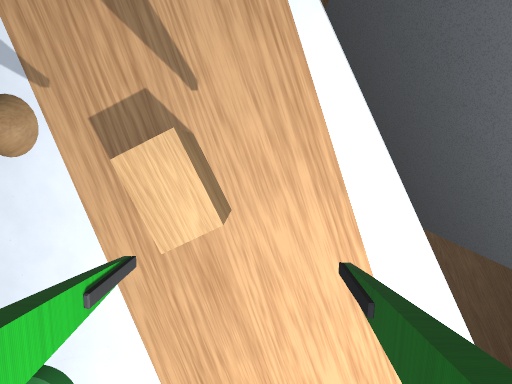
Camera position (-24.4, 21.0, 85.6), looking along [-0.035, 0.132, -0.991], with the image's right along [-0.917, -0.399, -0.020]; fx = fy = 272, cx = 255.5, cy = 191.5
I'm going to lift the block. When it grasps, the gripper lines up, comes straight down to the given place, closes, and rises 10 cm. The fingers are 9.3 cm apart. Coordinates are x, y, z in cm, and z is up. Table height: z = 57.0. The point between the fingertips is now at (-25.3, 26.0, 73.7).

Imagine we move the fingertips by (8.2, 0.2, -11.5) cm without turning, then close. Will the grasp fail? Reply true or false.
false

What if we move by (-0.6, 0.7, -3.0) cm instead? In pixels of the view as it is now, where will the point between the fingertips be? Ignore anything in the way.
(245, 257)

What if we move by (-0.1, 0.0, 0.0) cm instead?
(238, 265)

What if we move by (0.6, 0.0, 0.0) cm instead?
(224, 259)

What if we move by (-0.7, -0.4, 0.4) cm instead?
(254, 266)

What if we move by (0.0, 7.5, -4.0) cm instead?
(197, 341)

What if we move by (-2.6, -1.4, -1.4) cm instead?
(297, 248)

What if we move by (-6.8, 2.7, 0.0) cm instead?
(344, 367)

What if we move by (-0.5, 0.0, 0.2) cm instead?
(246, 270)
